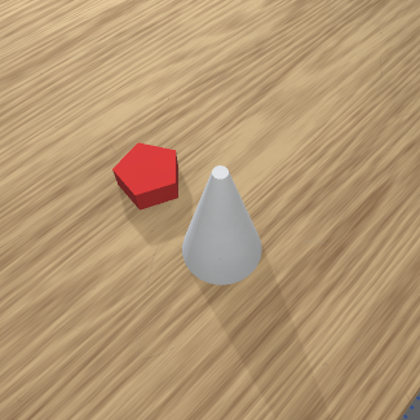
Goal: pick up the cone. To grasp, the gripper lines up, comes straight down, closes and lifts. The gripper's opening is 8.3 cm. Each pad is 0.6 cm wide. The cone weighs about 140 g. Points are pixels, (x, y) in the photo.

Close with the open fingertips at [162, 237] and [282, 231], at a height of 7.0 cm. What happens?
The fingers miss it, and close on air.
